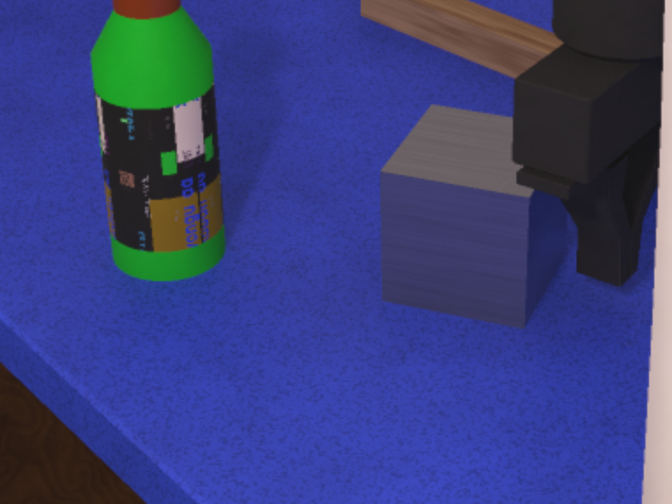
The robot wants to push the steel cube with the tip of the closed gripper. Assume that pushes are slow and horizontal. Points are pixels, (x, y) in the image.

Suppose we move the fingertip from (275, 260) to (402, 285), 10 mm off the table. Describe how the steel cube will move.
It slides, and turns counterclockwise by about 15° (seen from above).
